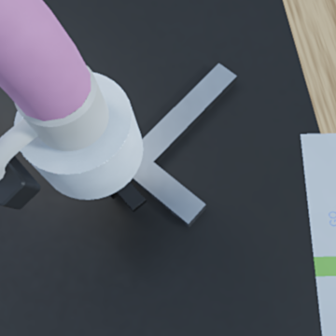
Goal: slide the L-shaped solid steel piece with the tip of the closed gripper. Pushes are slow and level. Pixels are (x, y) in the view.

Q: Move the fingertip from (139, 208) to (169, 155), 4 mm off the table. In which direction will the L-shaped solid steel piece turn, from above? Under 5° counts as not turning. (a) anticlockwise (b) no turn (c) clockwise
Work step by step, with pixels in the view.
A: In the view, it goes mostly up.
The center of mass is at (177, 142).
The push's line passes through the center of mass.
Pushing up, through the center of mass, slides it with almost no turn.
Answer: b
